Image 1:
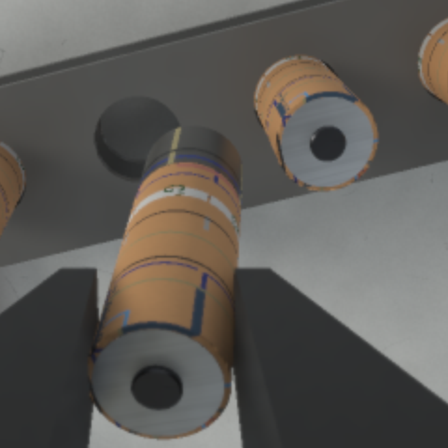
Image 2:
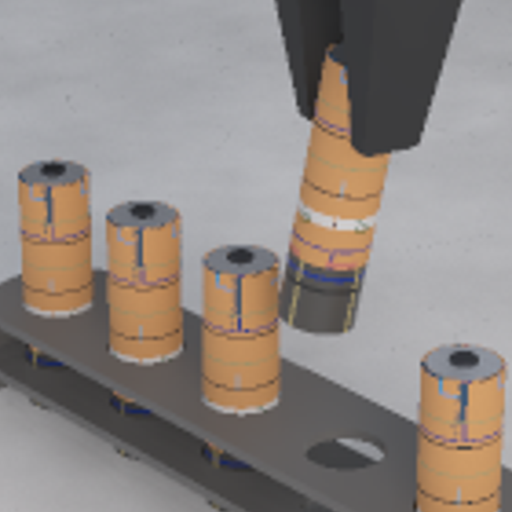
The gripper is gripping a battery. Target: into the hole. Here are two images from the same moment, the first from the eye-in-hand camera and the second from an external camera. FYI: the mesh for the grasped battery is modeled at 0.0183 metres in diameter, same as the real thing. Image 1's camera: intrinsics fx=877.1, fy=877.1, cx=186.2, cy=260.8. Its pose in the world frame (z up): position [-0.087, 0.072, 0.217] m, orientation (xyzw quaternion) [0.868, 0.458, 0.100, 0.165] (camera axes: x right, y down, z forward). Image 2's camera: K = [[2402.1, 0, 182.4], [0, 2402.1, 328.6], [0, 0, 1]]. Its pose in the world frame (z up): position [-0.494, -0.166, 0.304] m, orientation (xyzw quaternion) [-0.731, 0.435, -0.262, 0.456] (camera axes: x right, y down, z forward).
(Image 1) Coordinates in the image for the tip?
[194, 171]
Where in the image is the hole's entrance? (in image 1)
[138, 140]
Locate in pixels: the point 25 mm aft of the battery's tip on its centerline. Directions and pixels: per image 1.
[183, 233]
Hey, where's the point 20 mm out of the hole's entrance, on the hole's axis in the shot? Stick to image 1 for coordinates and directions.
[135, 165]
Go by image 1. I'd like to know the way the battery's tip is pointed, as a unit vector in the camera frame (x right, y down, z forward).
[0.08, -0.50, 0.87]
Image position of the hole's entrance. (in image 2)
[344, 448]
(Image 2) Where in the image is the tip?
[315, 317]
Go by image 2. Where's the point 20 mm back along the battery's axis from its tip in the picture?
[331, 239]
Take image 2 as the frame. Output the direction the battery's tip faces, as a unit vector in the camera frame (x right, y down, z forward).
[-0.15, 0.87, 0.47]
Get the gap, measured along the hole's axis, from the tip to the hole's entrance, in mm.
30
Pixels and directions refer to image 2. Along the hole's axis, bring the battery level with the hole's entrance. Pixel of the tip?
[314, 429]
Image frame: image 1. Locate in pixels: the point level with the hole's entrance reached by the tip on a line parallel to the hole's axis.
[190, 132]
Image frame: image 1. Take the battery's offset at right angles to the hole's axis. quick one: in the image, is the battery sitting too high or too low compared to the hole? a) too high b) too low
a
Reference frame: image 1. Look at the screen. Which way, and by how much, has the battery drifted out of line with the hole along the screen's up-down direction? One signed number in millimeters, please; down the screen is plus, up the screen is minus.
-2 mm
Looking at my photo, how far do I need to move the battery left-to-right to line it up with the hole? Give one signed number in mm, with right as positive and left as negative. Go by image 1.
-11 mm
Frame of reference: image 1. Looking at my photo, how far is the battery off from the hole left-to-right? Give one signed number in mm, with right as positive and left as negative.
+11 mm
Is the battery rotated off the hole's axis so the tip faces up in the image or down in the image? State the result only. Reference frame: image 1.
Up
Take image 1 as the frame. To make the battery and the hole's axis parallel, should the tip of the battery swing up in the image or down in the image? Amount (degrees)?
8° down
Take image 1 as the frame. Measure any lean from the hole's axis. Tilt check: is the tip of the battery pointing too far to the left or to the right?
right
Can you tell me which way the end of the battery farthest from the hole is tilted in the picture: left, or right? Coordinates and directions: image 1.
Left
